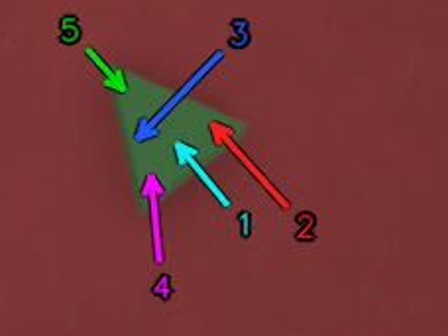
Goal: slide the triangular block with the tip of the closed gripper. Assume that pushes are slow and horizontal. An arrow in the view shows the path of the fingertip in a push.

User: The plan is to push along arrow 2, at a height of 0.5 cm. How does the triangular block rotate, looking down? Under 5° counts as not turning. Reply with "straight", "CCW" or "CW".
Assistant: CCW
